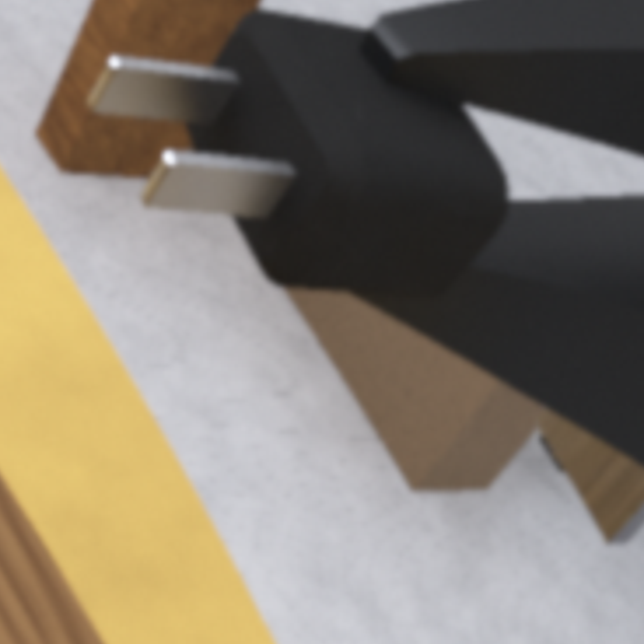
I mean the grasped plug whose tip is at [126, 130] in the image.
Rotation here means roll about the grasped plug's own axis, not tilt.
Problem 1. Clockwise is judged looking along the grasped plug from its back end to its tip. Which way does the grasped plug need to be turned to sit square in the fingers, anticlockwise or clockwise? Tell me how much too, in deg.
7 deg clockwise
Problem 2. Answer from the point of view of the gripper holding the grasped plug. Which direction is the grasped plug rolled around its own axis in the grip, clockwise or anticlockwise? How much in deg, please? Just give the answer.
7 deg anticlockwise
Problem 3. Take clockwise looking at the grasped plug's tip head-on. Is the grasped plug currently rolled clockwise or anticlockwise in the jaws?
clockwise
